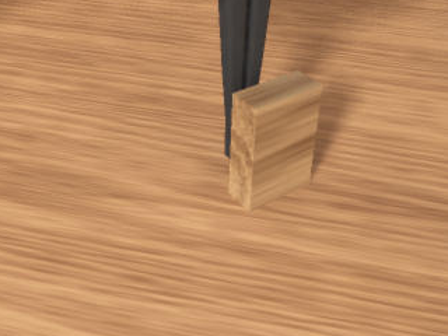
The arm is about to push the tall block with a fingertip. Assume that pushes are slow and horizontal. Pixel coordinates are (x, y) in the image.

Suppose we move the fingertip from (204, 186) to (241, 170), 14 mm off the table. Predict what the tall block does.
It slides, and turns clockwise by about 15° (seen from above).
